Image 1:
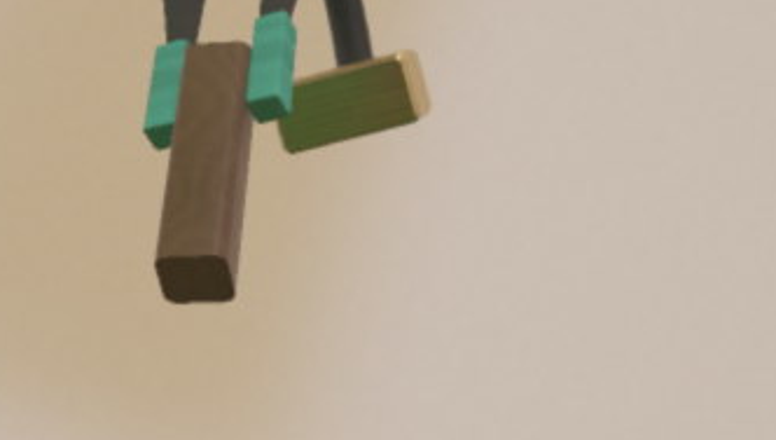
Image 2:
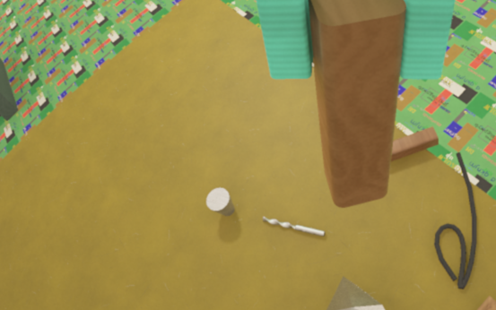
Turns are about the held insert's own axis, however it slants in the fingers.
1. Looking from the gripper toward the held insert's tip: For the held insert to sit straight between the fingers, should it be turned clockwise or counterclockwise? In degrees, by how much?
clockwise, 16°
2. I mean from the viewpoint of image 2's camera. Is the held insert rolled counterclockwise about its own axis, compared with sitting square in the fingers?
yes
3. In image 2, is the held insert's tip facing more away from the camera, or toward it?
away
